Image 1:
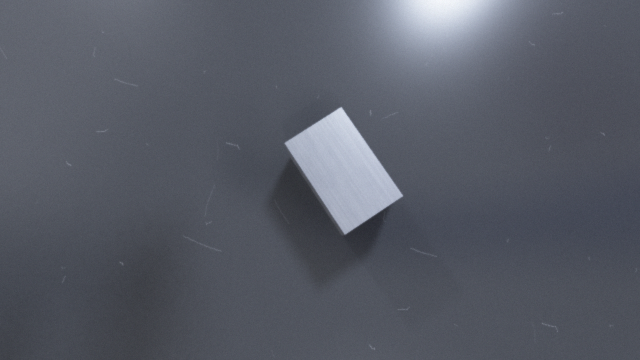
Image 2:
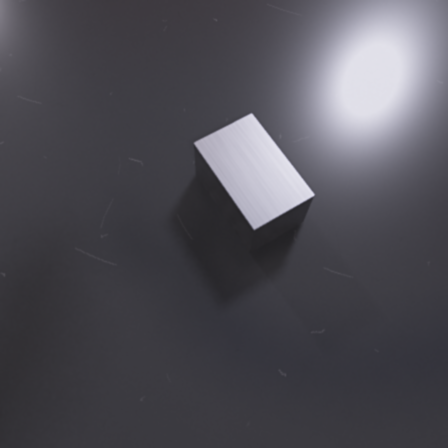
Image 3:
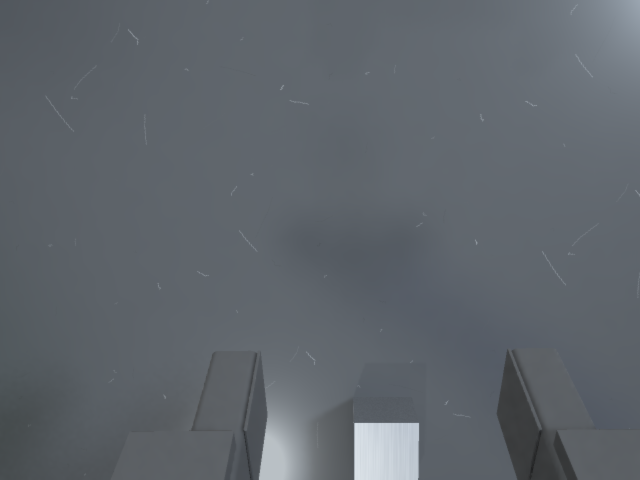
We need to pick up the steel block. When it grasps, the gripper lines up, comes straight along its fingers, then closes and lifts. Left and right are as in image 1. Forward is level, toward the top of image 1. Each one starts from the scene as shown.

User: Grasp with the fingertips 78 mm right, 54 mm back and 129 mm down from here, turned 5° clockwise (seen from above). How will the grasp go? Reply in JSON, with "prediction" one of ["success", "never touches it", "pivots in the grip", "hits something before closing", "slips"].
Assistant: {"prediction": "hits something before closing"}

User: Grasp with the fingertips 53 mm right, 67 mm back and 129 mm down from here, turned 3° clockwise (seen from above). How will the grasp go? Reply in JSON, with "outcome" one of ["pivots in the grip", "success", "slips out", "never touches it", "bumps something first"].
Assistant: {"outcome": "bumps something first"}

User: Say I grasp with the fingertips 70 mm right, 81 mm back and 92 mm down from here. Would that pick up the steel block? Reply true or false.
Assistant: false

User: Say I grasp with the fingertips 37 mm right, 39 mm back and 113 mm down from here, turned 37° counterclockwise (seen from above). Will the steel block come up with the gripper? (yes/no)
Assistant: no
